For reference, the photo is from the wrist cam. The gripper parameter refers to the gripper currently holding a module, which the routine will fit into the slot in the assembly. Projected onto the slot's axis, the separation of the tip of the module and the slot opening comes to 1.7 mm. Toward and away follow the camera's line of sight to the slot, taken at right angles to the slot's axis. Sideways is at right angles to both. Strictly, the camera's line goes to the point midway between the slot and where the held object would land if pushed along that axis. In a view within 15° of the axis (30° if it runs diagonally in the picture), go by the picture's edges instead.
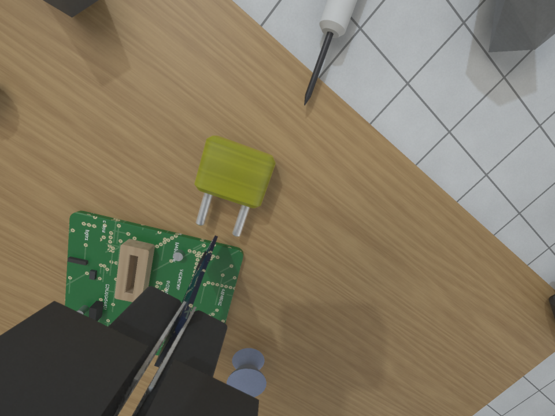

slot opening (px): [131, 275]
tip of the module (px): [207, 251]
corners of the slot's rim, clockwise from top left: [129, 255], [137, 256], [132, 294], [125, 292]
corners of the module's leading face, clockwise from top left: [215, 234], [218, 236], [199, 268], [197, 266]
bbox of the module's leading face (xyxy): [197, 234, 218, 268]
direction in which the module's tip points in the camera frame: [-0.08, -0.31, 0.95]
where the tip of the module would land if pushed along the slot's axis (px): [208, 250]
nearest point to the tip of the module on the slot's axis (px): [129, 277]
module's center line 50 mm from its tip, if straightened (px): [171, 324]
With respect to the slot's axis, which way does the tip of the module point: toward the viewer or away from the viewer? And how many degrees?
0 degrees
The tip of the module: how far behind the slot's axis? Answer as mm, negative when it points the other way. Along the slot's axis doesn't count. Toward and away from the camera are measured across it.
-36.1
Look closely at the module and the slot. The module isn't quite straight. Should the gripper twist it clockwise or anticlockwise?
anticlockwise
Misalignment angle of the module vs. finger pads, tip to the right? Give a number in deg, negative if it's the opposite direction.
-7
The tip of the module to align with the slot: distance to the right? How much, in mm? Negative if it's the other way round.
-23.7
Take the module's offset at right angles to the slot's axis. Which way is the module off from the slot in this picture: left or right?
right
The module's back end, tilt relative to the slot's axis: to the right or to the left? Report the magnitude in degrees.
right, 2 degrees
